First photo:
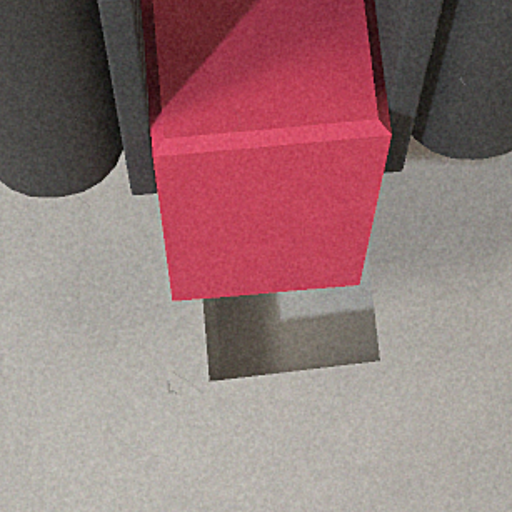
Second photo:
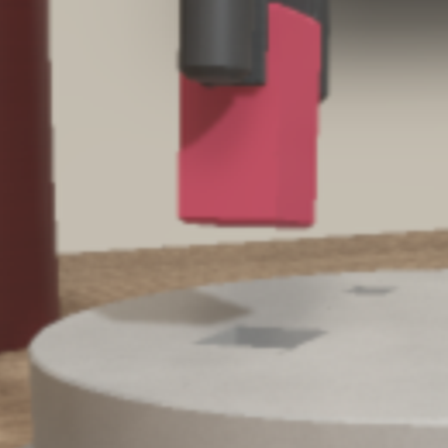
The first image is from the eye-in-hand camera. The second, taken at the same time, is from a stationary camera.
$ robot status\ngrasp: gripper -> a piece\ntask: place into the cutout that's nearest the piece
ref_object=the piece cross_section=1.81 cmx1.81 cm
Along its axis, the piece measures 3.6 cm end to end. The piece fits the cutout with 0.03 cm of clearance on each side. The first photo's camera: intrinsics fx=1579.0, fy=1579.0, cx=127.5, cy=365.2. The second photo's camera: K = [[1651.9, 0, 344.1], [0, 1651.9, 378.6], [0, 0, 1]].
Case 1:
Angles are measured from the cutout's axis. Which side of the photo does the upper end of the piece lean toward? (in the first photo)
The right.
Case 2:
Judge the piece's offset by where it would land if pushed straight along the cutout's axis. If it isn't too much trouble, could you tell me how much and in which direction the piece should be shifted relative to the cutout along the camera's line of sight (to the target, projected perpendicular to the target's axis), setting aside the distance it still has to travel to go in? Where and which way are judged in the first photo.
2 mm toward the camera
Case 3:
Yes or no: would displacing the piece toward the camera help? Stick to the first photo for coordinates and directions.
Yes
